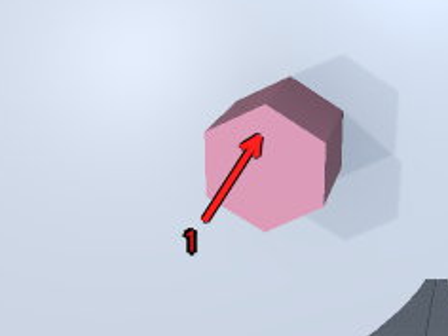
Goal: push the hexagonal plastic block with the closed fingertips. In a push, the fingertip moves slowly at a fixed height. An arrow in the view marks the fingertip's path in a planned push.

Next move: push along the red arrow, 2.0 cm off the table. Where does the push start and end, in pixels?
From (205, 219) to (258, 137)

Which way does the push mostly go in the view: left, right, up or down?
up

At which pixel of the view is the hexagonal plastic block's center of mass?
(277, 151)

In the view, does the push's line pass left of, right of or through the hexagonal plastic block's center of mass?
Left of it

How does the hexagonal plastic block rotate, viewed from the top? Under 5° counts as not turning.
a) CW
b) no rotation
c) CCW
a
